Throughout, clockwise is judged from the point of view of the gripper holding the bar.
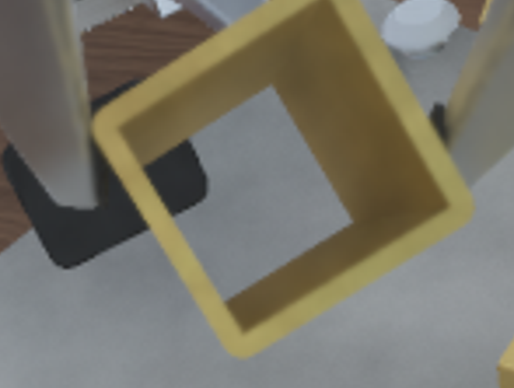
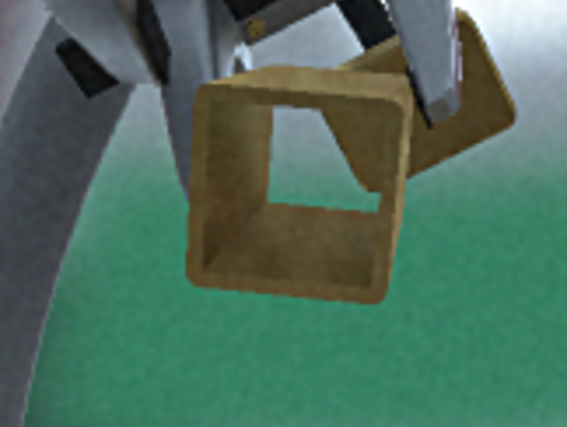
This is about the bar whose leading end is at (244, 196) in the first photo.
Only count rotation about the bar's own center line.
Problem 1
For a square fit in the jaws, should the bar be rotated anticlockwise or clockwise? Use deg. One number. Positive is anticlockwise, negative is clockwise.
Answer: -31.1

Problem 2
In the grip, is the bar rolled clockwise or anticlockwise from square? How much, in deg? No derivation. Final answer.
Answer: Anticlockwise, 31.1 deg

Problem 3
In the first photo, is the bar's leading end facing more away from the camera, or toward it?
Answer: Away
